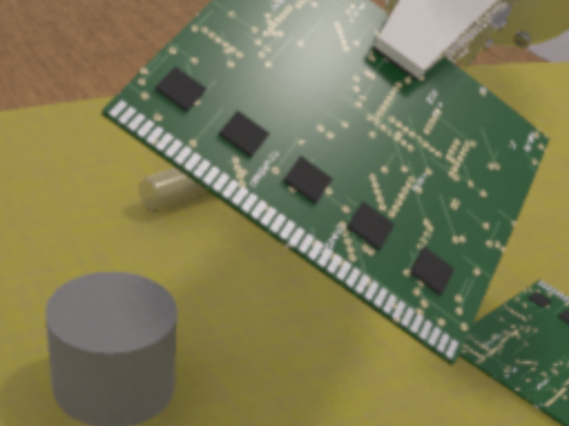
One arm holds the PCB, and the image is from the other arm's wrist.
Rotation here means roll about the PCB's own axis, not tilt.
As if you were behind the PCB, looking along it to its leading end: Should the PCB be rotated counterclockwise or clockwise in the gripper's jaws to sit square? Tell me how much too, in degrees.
4° clockwise
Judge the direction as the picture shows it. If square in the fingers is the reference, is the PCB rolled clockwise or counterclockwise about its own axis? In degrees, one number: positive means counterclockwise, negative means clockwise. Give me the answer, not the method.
-4
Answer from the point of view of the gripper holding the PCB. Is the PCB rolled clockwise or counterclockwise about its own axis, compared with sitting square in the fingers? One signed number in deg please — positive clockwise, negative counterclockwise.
-4
